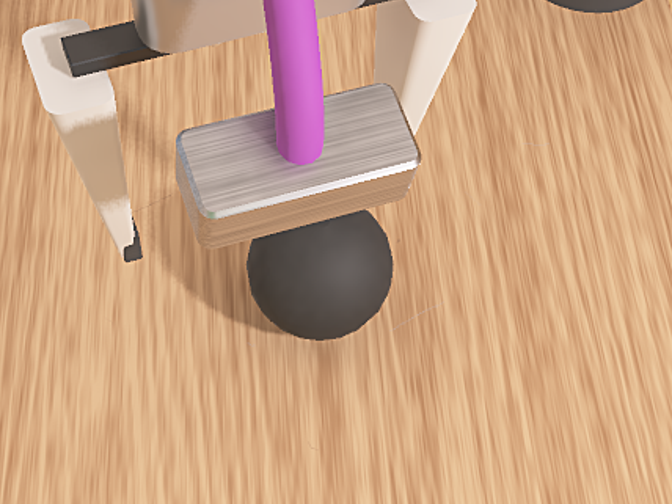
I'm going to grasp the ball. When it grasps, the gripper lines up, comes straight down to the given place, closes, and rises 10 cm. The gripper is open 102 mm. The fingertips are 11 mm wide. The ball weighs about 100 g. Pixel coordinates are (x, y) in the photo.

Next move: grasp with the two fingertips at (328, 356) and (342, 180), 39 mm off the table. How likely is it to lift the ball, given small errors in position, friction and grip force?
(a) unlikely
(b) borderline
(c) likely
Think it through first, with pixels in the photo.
Way in: clear.
The fingers overlap it by 30 mm from their tips.
Width at the pads: 67 mm
Once gripped, the pads press on it about 10° from head-on.
Weight: about 100 g
Center of mass: (319, 267), 8 mm horizontally from the middle of where it's gripped
The pads can hold that.
Answer: c
